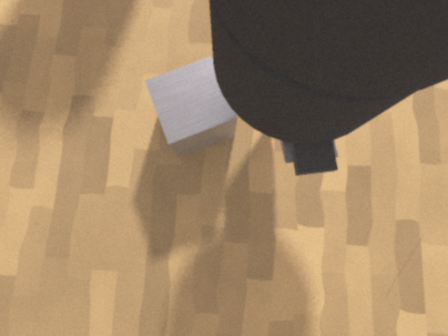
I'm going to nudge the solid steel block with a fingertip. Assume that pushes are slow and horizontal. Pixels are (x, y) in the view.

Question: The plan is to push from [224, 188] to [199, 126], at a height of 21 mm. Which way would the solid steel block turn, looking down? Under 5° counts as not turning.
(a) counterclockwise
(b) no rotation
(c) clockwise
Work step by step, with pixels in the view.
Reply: In the view, it goes mostly up.
The center of mass is at [194, 111].
The push's line passes through the center of mass.
Pushing up, through the center of mass, slides it with almost no turn.
Answer: b
